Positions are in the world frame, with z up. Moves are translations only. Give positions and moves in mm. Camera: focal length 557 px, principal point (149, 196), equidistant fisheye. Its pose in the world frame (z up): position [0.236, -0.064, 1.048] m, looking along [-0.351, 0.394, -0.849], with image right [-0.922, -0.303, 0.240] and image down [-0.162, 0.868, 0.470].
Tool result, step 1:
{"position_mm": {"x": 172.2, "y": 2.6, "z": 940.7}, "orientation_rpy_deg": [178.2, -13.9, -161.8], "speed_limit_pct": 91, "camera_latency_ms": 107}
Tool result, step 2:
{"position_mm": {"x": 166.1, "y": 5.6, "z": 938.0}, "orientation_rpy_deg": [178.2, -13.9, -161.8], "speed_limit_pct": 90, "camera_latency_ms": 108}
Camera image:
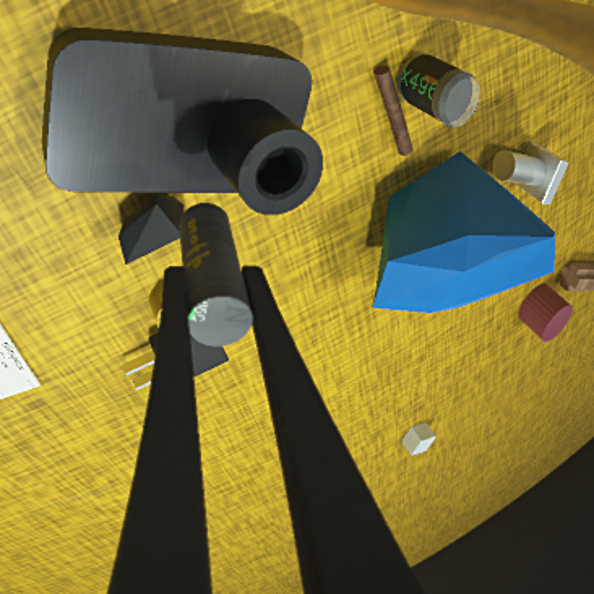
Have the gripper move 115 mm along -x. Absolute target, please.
{"x": 51.1, "y": 5.6, "z": 938.0}
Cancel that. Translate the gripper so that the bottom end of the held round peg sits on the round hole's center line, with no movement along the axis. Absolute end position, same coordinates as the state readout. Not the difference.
{"x": 144.5, "y": -14.8, "z": 938.0}
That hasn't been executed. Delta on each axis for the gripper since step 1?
{"x": -6.1, "y": 3.0, "z": -2.7}
